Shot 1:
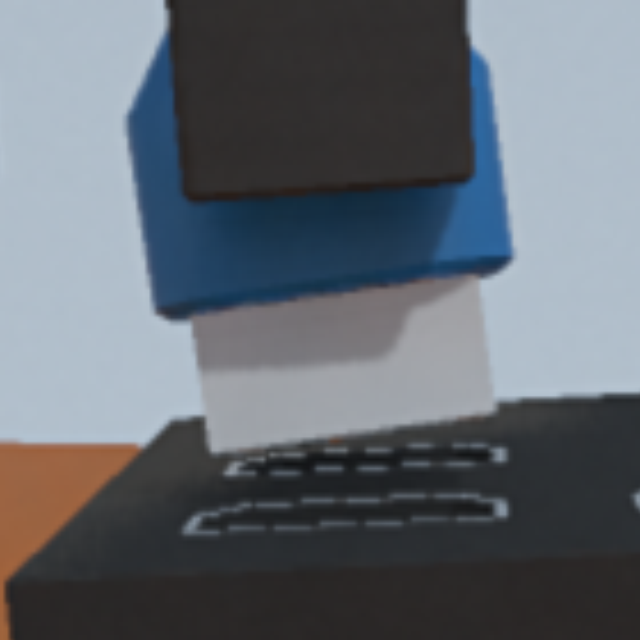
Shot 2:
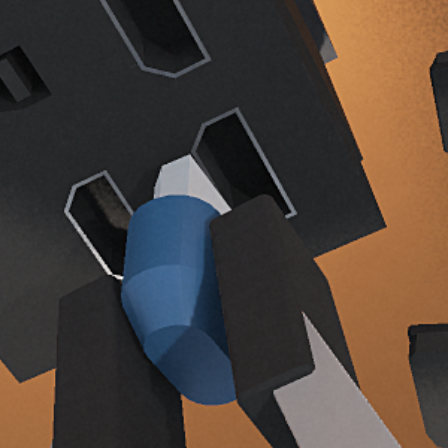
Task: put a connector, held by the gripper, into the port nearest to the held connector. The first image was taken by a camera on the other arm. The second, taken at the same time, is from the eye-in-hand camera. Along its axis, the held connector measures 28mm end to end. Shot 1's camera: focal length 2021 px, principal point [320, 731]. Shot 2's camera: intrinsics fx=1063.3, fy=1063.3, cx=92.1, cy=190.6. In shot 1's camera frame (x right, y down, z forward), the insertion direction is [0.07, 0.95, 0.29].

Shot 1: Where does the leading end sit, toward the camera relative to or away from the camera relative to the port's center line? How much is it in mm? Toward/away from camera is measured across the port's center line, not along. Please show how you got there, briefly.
Shot 1: leading end at [354, 437], port at [347, 512]
Shot 2: leading end at [201, 207], port at [240, 174]
Let g be the gap along the axis, d the offset away from shot 1's camera, and s the offset to the right in shot 1
s ≈ 0.7 mm
In shot 1 it looks 4.9 mm out along the axis: 0.98 g + 0.19 d = 4.9
In shot 2 it looks -6.3 mm across the axis (right is positive): -0.94 d - 0.33 s = -6.3
Solving: g = 3.7 mm, d = 6.5 mm
Answer: Away, 6.5 mm

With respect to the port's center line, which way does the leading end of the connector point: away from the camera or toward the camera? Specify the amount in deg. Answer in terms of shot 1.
Toward, 10°

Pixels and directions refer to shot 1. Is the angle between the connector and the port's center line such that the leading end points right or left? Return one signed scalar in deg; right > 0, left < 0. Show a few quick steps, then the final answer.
Leading end at [354, 437]
10 mm back along its center line: [333, 285]
If it were straight, that would be at [344, 283]
The difference has a component of 11.9 px left
At about 15.28 px/mm, that's 11.9 / 15.28 = 0.8 mm
Its tail end leans asin(0.8 / 10) = 5° that way, so its leading end points right
Answer: +5

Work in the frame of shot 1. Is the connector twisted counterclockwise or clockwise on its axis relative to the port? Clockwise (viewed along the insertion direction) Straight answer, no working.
Counterclockwise
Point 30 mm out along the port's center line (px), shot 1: [316, 17]
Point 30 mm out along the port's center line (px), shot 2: [269, 310]
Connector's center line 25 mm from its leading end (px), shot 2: [196, 345]
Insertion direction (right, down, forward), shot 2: [0.00, -0.55, 0.84]
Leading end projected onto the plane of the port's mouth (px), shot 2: [198, 192]
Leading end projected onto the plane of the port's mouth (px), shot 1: [357, 494]

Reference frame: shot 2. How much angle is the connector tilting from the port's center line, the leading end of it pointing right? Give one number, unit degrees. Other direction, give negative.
+7

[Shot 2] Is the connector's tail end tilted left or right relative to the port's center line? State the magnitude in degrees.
Left, 7°
